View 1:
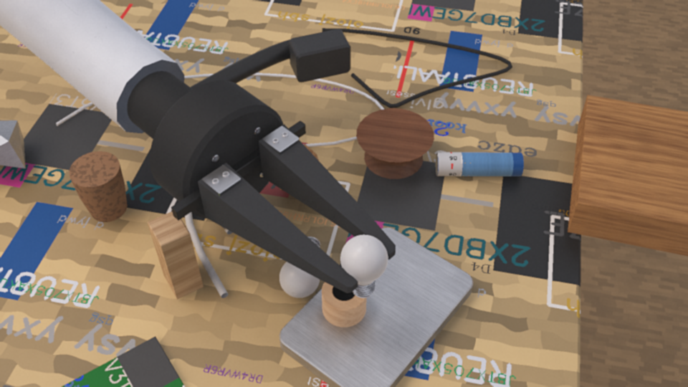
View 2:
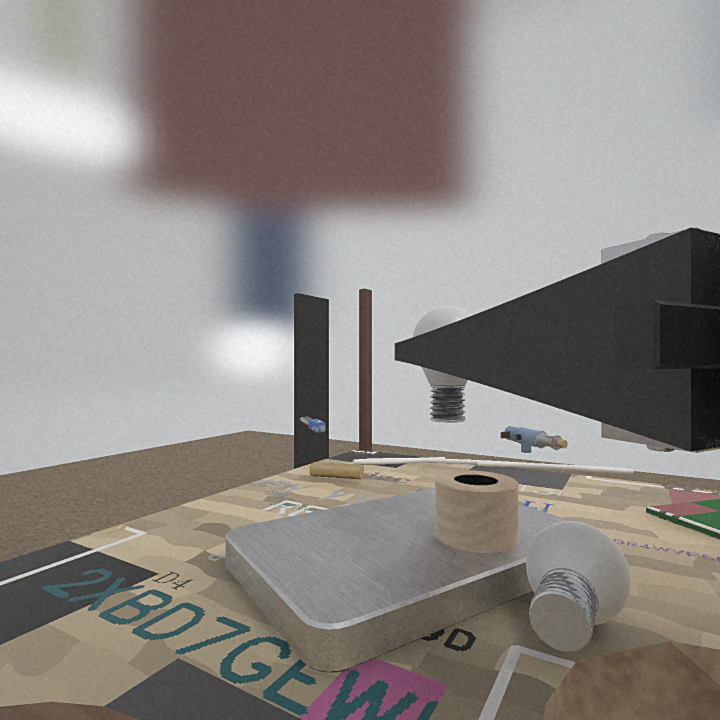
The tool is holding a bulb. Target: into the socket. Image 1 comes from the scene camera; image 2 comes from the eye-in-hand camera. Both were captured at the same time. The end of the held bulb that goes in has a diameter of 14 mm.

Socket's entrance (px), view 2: [475, 479]
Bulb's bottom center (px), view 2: [447, 420]
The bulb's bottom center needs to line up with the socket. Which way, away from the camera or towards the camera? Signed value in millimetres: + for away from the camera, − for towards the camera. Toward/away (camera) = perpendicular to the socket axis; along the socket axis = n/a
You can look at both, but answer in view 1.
11.4
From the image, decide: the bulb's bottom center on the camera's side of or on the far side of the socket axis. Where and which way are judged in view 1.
Camera's side
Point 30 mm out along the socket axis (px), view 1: [344, 262]
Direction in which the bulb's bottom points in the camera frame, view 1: [0.00, 0.66, 0.75]
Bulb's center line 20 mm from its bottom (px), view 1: [363, 269]
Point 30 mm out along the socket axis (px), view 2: [475, 394]
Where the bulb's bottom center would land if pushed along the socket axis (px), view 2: [447, 469]
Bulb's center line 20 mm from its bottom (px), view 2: [447, 368]
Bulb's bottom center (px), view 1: [363, 289]
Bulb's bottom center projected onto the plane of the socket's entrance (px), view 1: [362, 306]
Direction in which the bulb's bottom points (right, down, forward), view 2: [0.00, 1.00, 0.00]
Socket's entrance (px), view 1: [344, 290]
